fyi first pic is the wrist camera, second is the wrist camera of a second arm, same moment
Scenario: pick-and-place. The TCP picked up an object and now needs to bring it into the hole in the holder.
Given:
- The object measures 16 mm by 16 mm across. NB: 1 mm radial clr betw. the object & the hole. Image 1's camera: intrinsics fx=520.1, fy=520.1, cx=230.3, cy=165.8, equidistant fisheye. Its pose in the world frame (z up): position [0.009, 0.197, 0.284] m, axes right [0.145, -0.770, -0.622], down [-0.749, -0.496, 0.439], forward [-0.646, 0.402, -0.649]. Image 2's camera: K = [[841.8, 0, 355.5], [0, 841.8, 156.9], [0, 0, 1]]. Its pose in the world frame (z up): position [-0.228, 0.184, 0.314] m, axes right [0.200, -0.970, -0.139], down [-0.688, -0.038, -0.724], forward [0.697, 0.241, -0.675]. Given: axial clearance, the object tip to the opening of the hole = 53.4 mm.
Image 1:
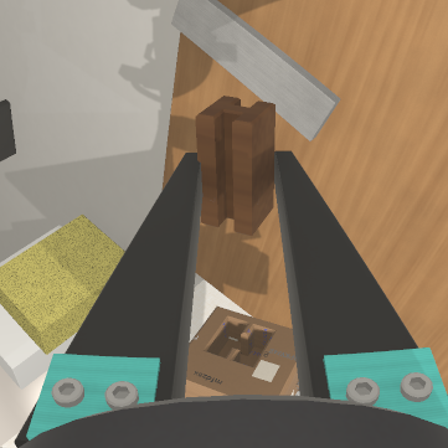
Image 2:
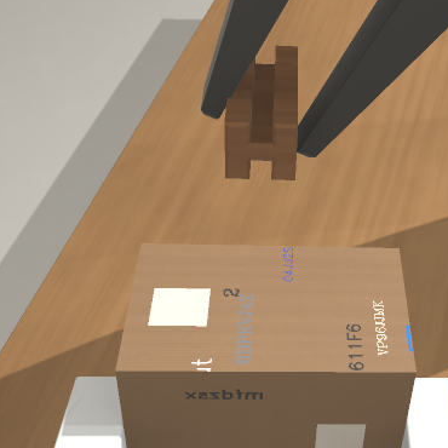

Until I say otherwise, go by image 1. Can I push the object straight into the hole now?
Yes. It's lined up and straight, so slide it straight in.

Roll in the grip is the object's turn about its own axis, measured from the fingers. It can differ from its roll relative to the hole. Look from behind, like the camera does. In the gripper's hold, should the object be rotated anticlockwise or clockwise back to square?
It should be rotated anticlockwise by 25 degrees.

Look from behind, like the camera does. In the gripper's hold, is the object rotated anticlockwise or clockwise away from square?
It's rotated clockwise by 25 degrees.

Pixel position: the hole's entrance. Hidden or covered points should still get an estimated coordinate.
[240, 340]

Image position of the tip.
[238, 216]

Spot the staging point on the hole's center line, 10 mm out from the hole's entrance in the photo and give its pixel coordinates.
[239, 321]

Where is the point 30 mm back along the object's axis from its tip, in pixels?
[236, 122]

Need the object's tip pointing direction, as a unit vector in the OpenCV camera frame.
[0.02, 0.88, 0.47]

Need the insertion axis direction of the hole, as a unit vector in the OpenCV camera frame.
[0.02, 0.88, 0.47]

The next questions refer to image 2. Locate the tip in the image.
[260, 153]

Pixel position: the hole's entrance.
[250, 345]

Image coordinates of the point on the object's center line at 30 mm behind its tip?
[264, 79]

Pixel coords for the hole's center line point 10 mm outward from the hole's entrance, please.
[252, 301]

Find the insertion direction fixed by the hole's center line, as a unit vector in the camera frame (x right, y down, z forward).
[0.06, 0.62, -0.78]

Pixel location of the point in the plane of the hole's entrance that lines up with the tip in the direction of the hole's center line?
[251, 343]

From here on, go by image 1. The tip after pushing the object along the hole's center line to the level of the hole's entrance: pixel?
[240, 341]
